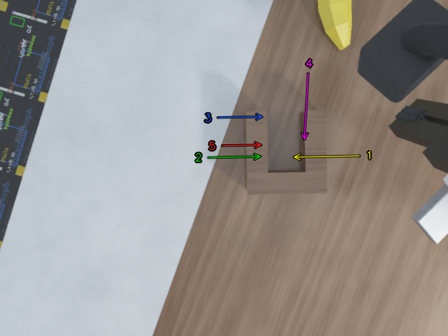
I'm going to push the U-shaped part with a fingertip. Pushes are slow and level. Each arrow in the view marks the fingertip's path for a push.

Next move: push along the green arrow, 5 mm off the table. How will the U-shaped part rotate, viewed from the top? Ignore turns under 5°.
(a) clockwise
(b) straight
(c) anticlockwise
b
